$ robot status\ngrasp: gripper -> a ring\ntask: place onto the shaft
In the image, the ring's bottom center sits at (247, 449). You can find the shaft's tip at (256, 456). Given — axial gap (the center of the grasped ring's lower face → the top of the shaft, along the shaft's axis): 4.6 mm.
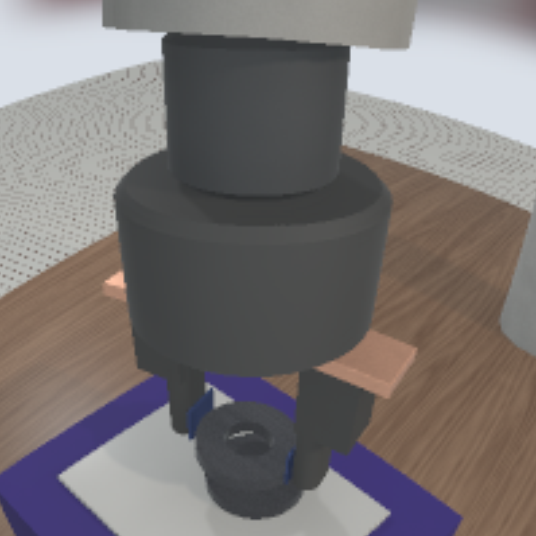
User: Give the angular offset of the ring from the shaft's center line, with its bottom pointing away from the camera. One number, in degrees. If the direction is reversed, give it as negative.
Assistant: 2

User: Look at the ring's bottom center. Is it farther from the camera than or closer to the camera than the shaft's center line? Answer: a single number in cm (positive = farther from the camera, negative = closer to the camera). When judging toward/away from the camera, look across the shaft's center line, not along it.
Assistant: 0.0

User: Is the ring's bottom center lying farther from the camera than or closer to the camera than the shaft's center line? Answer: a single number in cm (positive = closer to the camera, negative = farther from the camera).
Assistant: 0.0

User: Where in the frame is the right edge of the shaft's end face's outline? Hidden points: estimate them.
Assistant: (278, 457)

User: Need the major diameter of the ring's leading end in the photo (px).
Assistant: 106

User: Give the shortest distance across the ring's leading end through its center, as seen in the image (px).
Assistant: 79

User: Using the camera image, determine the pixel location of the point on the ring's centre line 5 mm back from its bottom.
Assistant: (248, 441)

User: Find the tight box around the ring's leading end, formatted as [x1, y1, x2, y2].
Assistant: [194, 411, 300, 491]

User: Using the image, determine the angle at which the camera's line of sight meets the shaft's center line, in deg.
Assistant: 43

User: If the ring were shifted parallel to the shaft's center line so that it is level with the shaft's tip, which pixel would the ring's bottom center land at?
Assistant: (247, 456)

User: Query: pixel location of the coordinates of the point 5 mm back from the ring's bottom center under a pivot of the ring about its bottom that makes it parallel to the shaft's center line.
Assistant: (247, 441)
